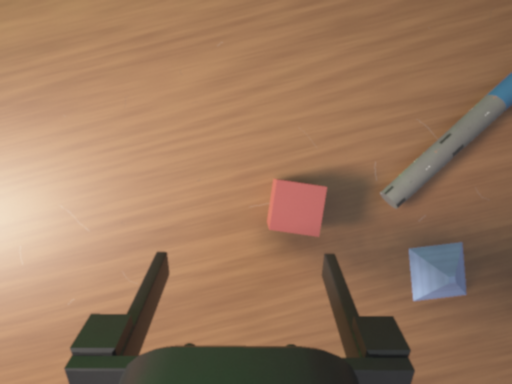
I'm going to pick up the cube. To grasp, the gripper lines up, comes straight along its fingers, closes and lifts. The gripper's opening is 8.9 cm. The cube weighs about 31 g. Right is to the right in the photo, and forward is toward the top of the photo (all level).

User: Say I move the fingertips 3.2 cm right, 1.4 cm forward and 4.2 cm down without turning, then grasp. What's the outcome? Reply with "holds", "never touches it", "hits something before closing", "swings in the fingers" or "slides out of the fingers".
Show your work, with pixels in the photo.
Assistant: Open fingertips: (229, 225) and (354, 226)
Their height above the table: 1.0 cm
Way in: clear.
The fingers overlap it by 2.2 cm from their tips.
Width at the pads: 3.2 cm
Once gripped, the pads press on it head-on.
Weight: about 31 g
Center of mass: (294, 205)
The pads can hold that.
Answer: holds
